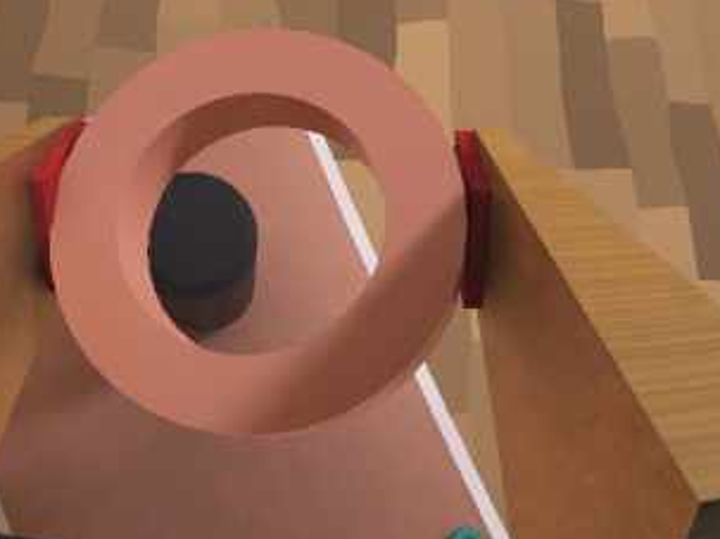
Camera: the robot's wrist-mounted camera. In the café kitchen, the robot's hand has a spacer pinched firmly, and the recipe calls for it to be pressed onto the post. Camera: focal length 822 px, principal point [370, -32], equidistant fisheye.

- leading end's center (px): [266, 241]
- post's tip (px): [190, 231]
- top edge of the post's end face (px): [194, 180]
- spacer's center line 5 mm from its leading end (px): [256, 230]
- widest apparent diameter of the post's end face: 108 px
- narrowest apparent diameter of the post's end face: 104 px
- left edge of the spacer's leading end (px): [86, 238]
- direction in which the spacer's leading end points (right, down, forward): [0.11, 0.55, 0.83]
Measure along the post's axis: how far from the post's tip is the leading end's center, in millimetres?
Unclear from nearly end-on: probably 23 to 36 mm. A look from the side would settle it.
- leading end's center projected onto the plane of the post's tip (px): [261, 284]
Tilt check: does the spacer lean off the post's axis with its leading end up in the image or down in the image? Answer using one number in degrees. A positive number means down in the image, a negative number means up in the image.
+2
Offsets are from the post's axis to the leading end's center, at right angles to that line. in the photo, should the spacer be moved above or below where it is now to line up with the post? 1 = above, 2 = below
1
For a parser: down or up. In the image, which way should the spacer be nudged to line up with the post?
up
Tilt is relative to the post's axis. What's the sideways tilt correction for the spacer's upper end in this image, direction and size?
Right, 14°
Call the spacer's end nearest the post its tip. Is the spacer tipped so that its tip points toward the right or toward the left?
Its tip points toward the right.
